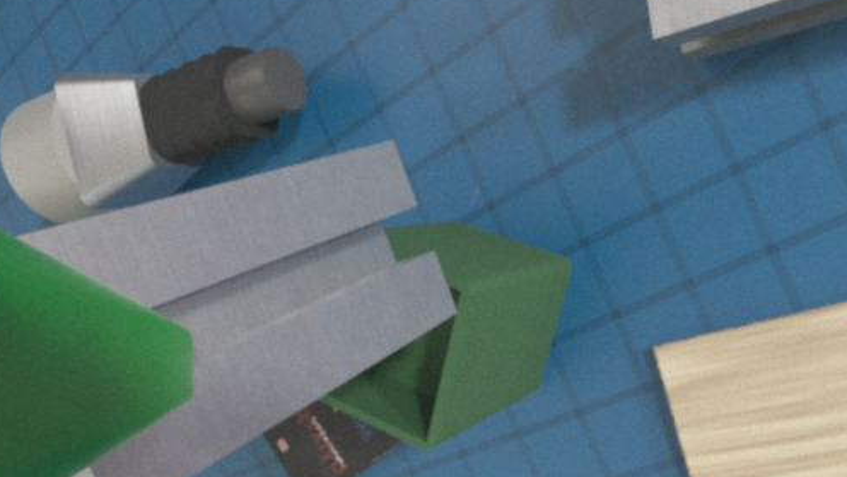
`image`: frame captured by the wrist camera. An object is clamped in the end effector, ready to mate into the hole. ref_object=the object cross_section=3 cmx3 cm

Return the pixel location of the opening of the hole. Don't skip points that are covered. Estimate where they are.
(377, 341)
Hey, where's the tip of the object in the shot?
(360, 251)
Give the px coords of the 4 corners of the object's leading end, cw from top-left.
(272, 194), (393, 139), (457, 312), (333, 345)
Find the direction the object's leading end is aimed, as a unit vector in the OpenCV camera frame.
[0.52, -0.35, 0.78]
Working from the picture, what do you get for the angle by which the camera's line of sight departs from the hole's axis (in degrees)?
37°
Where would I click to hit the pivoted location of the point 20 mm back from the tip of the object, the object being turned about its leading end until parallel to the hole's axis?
(284, 261)
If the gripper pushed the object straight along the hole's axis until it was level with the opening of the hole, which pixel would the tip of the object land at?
(389, 247)
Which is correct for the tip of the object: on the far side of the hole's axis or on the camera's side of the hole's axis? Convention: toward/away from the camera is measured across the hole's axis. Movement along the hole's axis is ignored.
camera's side
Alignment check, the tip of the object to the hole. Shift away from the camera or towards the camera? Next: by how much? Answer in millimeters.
away, 7.7 mm
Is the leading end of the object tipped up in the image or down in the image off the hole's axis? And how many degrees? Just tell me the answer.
up, 9°
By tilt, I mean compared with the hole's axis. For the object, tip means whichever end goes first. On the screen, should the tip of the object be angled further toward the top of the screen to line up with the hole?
No
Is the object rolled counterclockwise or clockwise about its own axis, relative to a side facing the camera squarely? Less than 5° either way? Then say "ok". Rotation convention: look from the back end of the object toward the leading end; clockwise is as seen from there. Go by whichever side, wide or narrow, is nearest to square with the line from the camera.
ok
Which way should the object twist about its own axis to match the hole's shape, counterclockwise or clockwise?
clockwise
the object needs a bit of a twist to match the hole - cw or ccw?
cw
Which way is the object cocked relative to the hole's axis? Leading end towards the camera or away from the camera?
towards
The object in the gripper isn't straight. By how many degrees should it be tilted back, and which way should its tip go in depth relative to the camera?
4°, tip away from the camera
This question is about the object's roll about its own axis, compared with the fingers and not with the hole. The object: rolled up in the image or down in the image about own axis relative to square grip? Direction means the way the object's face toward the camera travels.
up
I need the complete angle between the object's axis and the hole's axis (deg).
10°
